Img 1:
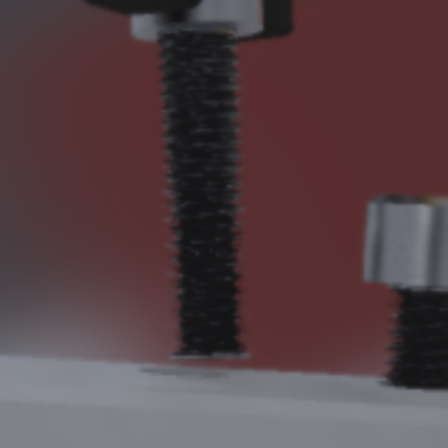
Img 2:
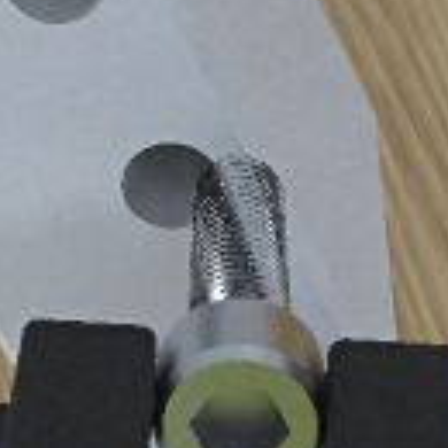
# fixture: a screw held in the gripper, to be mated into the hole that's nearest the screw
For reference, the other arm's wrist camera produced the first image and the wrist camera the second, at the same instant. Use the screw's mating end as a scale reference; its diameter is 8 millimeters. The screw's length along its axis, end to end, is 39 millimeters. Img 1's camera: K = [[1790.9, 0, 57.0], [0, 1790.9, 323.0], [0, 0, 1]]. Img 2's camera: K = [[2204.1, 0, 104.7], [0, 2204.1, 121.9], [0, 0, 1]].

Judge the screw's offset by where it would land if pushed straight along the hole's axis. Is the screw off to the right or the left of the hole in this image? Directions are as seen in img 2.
The right
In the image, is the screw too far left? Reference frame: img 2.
No
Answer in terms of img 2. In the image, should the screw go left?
Yes
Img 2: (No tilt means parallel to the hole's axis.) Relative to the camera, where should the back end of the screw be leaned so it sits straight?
Away from the camera
